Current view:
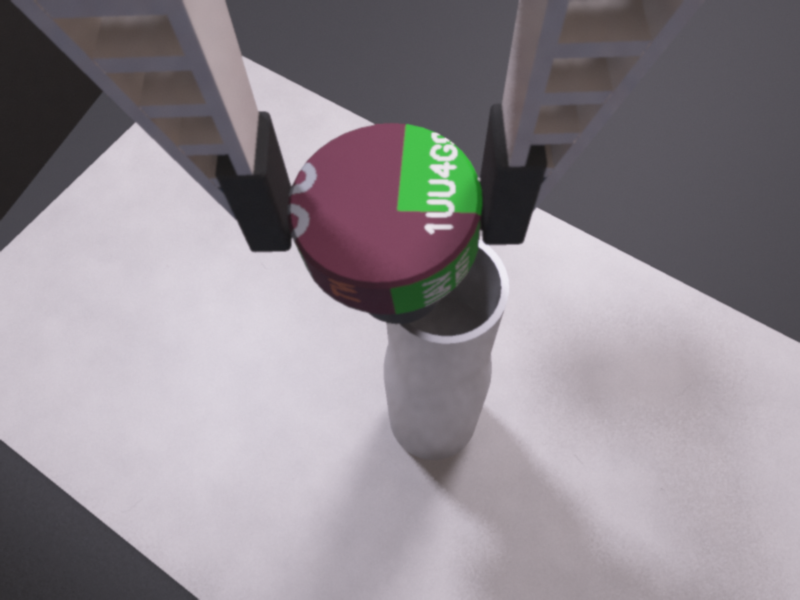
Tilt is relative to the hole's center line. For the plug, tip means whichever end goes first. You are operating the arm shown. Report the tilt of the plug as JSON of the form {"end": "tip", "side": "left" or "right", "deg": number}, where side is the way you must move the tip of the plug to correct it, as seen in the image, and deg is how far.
{"end": "tip", "side": "left", "deg": 4}
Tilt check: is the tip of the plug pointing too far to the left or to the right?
right
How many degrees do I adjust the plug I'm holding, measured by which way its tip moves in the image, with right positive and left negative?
-4°
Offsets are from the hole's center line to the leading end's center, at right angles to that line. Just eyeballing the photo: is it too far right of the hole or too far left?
It's too far left.
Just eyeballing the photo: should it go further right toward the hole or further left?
It should go further right.
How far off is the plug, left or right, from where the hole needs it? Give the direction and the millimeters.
11.9 mm left
